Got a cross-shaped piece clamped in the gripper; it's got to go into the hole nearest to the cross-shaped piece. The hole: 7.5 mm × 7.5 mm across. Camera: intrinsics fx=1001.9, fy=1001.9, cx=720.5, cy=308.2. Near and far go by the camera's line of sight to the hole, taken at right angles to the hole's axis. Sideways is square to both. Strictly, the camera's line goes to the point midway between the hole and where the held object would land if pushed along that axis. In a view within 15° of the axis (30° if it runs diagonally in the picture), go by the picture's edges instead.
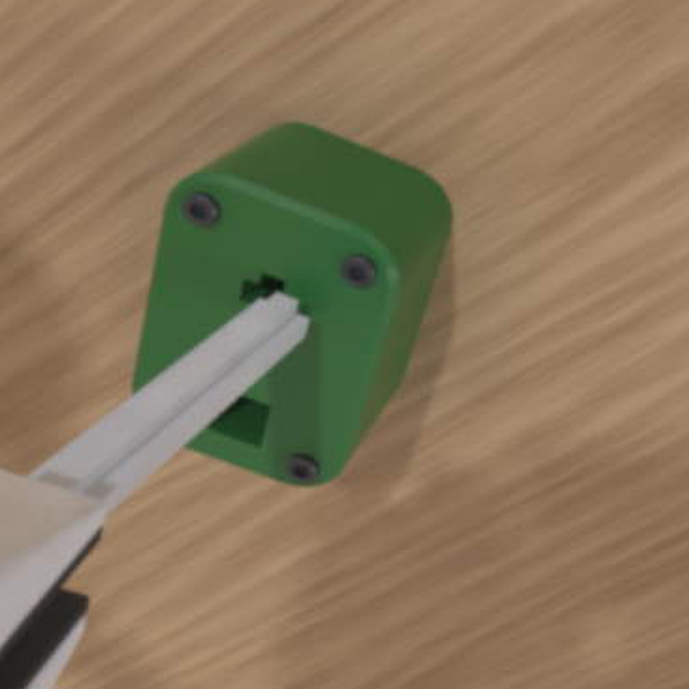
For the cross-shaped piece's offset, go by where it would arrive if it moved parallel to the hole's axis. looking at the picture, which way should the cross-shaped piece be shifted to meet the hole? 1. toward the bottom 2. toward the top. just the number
2
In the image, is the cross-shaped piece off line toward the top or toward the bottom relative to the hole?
Toward the bottom
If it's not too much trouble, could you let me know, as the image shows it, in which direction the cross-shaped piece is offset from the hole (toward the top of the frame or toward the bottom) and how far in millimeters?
Toward the bottom of the frame, 3 mm
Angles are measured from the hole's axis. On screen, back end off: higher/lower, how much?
Higher, 3°
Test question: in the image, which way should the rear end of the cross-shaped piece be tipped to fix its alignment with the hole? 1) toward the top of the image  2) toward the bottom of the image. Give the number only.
2
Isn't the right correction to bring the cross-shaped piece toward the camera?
No
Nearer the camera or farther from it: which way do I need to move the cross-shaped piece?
Farther from it.
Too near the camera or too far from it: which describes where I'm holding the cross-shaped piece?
Too near the camera.
